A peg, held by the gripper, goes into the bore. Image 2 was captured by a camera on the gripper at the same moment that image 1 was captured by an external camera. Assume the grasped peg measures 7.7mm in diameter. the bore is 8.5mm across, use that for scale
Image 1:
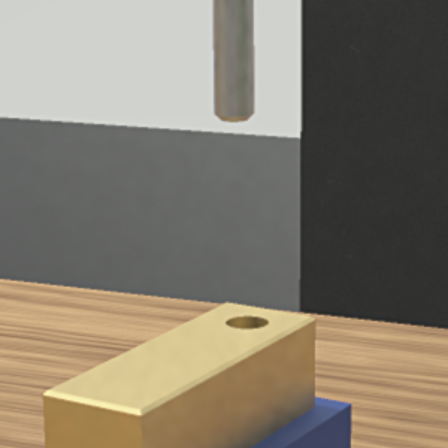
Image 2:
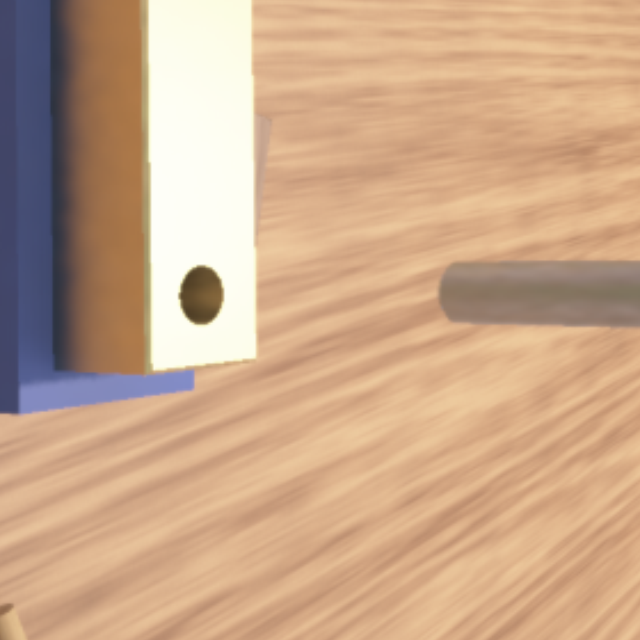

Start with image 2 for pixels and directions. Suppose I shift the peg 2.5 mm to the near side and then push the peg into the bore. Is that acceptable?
Yes. It's already straight, so go ahead.
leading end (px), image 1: (234,119)
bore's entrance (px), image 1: (247,322)
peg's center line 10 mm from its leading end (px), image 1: (233,66)
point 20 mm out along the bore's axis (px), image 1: (246,223)
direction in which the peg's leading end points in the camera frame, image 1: [0.02, 0.95, 0.31]
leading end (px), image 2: (449,292)
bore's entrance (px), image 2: (202,295)
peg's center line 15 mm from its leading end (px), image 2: (556,293)
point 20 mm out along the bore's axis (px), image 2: (312,295)
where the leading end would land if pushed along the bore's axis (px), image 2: (215,292)
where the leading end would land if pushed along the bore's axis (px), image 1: (235,321)
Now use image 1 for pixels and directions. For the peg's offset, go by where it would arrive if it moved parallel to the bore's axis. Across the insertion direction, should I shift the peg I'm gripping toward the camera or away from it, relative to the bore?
I should shift it toward the camera.
